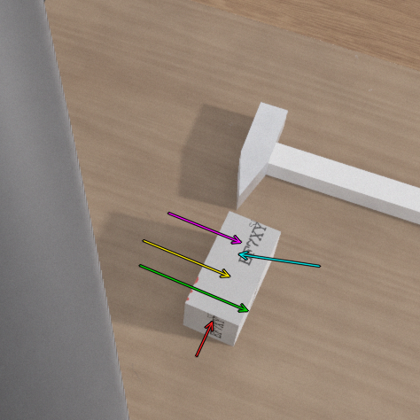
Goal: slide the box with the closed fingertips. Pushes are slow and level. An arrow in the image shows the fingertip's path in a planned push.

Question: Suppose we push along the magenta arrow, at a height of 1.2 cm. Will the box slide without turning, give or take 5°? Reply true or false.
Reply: false
